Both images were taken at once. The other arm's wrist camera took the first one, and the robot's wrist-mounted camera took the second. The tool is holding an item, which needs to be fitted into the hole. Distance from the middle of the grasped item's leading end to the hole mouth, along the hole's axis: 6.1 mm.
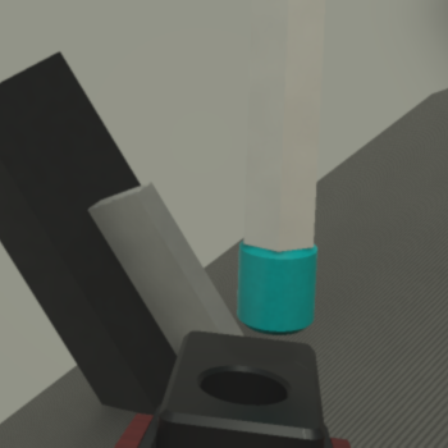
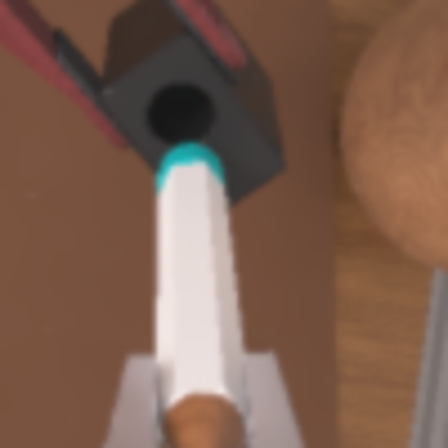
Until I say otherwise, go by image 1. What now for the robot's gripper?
Tilt the item's back end 3° right and 4° farther from the camera, pivoting on its leading end. Move the item 3.2 mm left and 7.3 mm closer to the camera. Then guide it straight in.
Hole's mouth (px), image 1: (244, 384)
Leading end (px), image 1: (275, 322)
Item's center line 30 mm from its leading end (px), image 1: (284, 104)
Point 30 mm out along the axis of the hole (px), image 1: (266, 153)
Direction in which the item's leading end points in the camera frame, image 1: [-0.02, 0.98, 0.18]
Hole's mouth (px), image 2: (181, 116)
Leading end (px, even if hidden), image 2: (191, 173)
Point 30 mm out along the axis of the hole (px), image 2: (181, 178)
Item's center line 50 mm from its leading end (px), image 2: (195, 267)
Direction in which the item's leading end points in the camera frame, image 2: [-0.01, -0.34, 0.94]
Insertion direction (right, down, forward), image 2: [0.00, -0.43, 0.90]
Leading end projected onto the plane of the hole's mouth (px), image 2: (190, 160)
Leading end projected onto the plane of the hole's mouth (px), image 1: (270, 366)
